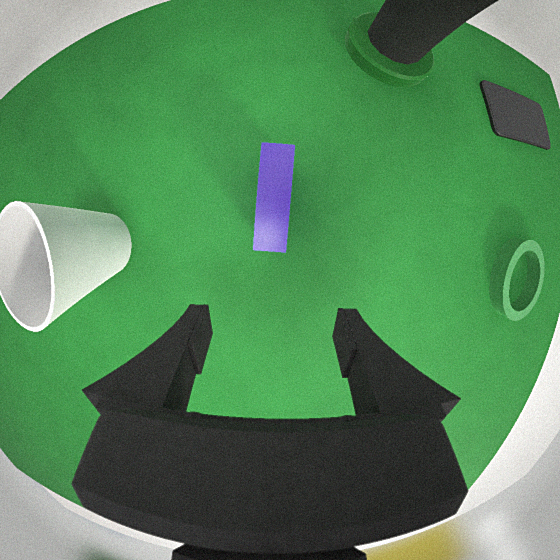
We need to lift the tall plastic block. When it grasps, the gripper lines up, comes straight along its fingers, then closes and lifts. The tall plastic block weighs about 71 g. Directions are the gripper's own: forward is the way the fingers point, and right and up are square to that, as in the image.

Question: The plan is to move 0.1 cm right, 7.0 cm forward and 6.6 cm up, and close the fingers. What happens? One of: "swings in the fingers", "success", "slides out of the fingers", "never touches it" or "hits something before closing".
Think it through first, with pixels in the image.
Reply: Open fingertips: (233, 157) and (325, 160)
Their height above the table: 5.6 cm
Way in: clear.
The fingers overlap it by 1.4 cm from their tips.
Width at the pads: 1.9 cm
Once gripped, the pads press on it head-on.
Weight: about 71 g
Center of mass: (274, 200)
The pads can hold that.
Answer: success
